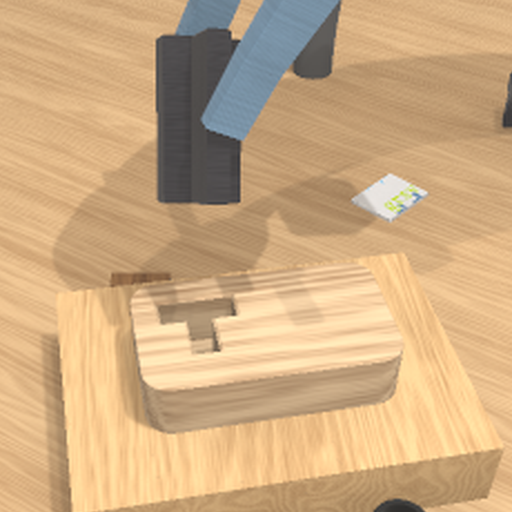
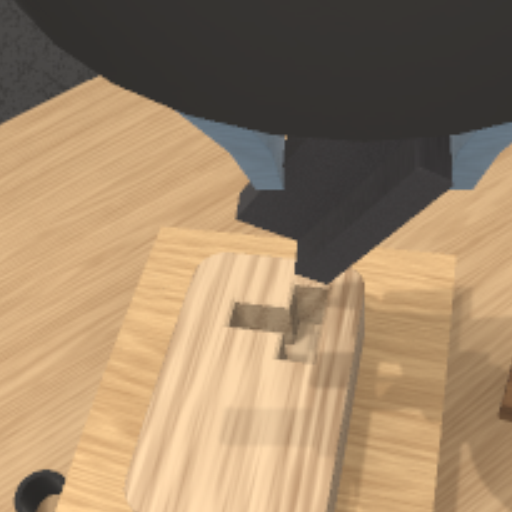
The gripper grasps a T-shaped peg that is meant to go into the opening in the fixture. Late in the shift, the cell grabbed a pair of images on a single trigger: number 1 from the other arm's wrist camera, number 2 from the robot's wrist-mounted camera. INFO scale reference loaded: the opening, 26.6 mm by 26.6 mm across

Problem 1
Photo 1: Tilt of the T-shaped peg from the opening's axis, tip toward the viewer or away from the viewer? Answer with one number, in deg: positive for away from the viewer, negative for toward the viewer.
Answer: -34
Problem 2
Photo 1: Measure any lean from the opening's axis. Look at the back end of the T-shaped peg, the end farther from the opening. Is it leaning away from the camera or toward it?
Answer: Away
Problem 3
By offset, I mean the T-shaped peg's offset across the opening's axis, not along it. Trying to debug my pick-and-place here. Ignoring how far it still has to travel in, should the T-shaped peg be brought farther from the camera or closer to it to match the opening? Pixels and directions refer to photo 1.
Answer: Closer
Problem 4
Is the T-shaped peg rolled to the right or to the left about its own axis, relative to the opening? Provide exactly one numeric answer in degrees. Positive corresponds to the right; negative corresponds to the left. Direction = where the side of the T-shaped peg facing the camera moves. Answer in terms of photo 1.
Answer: +8
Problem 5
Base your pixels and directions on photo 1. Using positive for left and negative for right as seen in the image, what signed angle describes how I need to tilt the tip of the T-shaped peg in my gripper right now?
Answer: -2°
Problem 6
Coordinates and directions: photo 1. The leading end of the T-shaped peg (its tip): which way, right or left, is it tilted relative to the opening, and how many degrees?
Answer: Left, 2°
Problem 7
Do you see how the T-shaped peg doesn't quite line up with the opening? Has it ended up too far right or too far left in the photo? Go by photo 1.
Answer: It's ended up too far right.
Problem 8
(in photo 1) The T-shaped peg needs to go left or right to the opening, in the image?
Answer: Left
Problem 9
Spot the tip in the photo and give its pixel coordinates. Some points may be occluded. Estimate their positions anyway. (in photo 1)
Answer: (206, 204)
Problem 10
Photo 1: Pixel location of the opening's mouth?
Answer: (200, 324)
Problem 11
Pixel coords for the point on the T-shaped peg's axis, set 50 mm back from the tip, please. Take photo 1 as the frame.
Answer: (206, 36)
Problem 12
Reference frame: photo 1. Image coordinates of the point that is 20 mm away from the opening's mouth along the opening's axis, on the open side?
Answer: (199, 279)
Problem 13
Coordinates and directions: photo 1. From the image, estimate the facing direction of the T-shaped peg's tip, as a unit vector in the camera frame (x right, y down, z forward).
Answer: [-0.01, 0.98, 0.20]
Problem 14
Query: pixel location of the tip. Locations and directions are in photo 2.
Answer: (284, 224)
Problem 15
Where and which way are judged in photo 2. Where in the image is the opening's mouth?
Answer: (275, 317)
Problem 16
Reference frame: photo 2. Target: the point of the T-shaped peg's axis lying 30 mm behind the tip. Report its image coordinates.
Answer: (347, 162)
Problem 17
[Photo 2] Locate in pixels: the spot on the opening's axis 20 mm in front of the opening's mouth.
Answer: (268, 272)
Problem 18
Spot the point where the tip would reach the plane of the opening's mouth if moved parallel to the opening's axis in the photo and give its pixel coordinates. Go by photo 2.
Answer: (297, 331)
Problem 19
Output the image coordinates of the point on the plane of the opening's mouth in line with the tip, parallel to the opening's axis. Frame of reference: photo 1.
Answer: (209, 309)
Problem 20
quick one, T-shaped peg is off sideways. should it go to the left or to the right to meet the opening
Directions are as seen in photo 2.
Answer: to the left
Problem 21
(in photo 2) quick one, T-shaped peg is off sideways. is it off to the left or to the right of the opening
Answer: to the right
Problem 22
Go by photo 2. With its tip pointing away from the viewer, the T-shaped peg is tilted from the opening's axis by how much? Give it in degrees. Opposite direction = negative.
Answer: +18
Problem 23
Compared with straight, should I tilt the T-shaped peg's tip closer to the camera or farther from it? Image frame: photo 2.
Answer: Closer to the camera.
